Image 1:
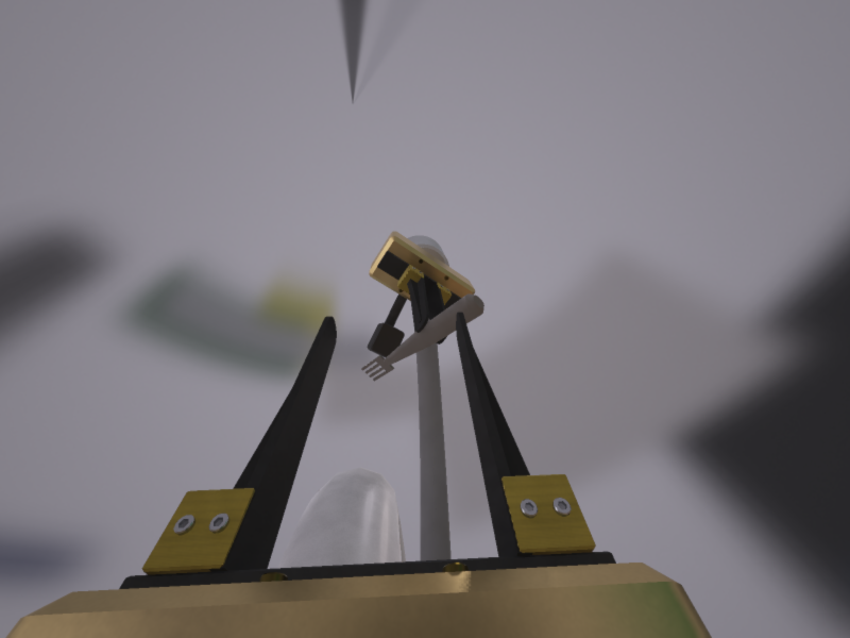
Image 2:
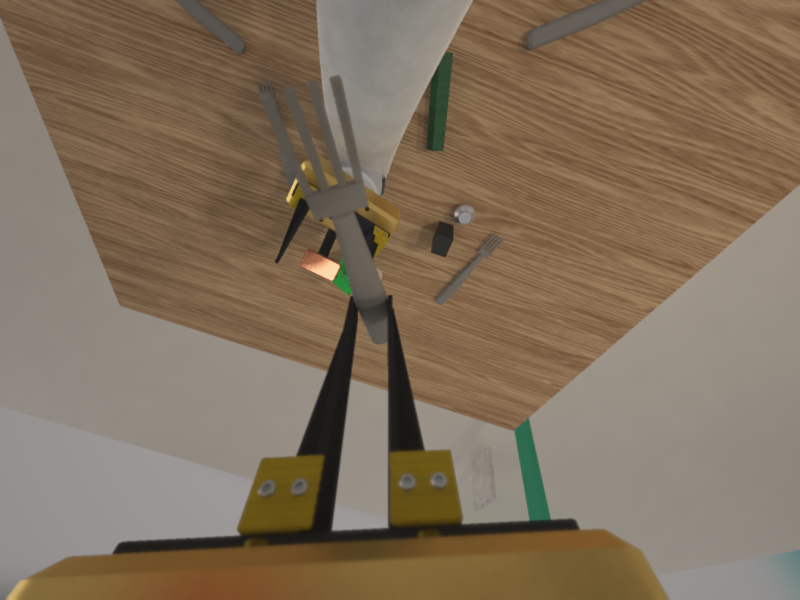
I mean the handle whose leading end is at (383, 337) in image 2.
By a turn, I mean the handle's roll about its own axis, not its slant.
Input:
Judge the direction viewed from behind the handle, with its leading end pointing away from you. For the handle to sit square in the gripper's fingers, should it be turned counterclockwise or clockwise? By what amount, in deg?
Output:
Clockwise, 15°
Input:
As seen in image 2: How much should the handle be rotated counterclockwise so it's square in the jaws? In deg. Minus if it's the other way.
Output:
-15
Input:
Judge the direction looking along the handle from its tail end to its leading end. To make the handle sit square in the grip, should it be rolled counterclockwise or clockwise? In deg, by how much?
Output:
Clockwise, 15°
